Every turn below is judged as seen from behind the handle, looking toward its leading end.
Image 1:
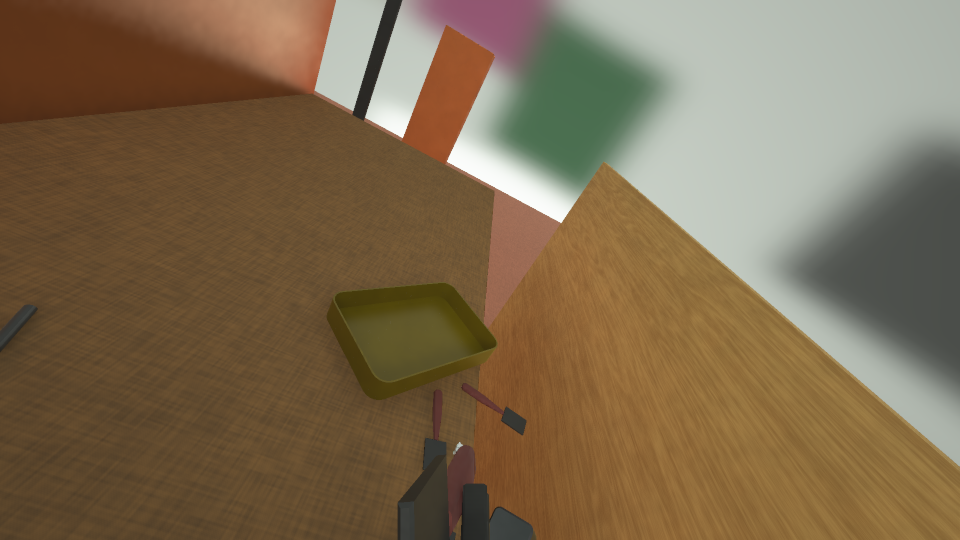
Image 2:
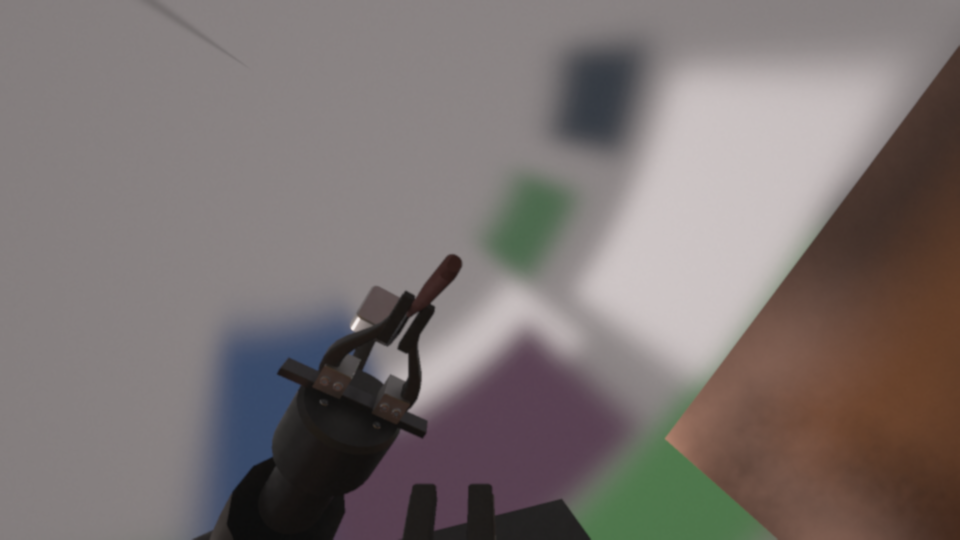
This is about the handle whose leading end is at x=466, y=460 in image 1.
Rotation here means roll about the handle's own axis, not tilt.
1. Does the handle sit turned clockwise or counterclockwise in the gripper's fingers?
Counterclockwise

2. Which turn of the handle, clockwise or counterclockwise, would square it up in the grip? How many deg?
Clockwise, 4°
